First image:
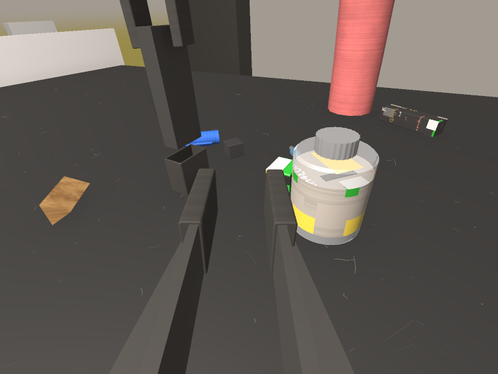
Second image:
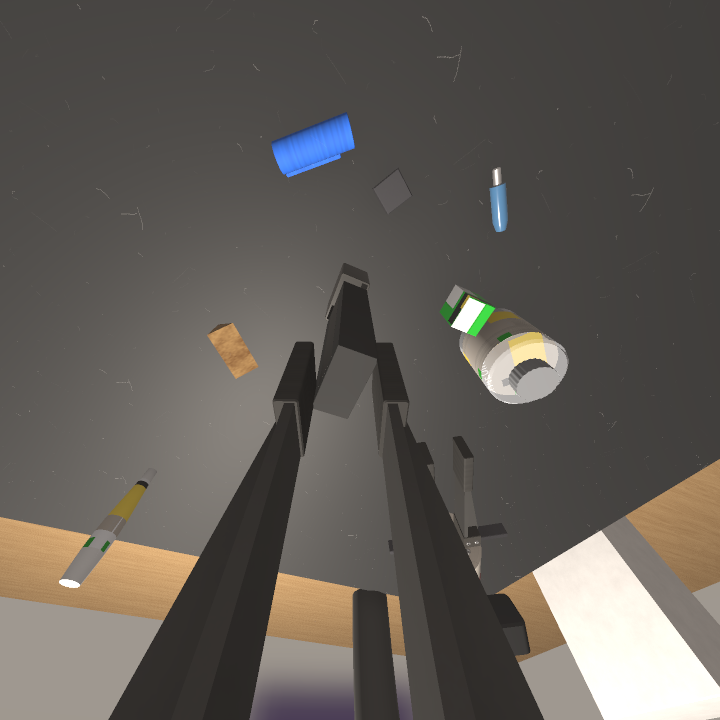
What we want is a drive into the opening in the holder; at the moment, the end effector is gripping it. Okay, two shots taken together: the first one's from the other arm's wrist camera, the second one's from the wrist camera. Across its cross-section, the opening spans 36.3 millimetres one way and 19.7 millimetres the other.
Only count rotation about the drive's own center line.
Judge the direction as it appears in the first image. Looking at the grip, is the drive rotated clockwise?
yes

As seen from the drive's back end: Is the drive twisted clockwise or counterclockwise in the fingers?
clockwise

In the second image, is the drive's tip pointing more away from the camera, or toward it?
away
